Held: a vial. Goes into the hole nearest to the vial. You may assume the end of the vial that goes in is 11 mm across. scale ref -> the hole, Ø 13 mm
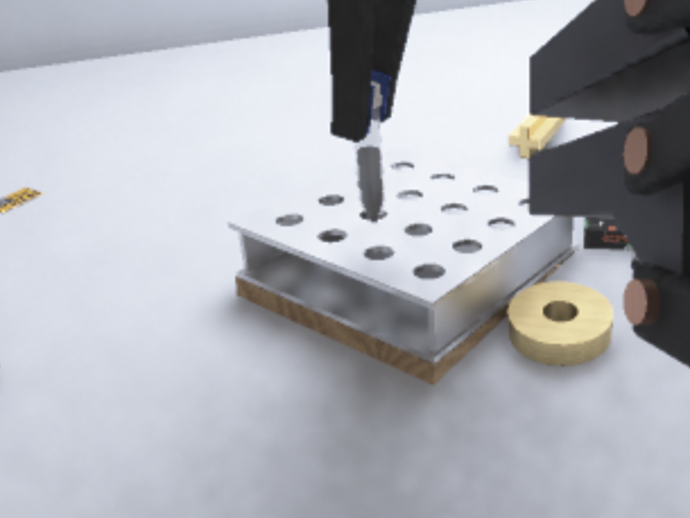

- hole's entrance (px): [378, 252]
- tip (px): [374, 222]
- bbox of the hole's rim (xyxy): [363, 245, 393, 259]
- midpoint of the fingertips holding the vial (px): [362, 124]
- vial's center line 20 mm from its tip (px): [370, 179]
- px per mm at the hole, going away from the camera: 1.1
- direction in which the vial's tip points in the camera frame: [0.00, 0.84, 0.54]
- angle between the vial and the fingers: 11°
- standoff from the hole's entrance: 13.4 mm
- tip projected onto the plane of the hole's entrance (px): [375, 249]
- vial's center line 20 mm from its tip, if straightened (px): [371, 179]
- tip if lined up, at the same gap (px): [377, 225]
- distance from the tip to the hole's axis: 3.3 mm
